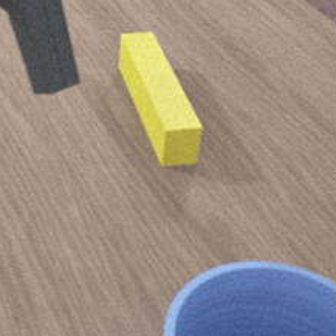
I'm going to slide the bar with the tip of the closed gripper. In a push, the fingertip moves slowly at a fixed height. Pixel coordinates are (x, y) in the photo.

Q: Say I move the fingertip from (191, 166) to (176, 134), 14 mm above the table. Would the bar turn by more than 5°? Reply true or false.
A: false

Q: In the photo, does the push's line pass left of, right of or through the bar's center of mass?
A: Through it

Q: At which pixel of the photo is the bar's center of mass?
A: (156, 94)

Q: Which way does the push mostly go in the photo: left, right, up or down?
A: up
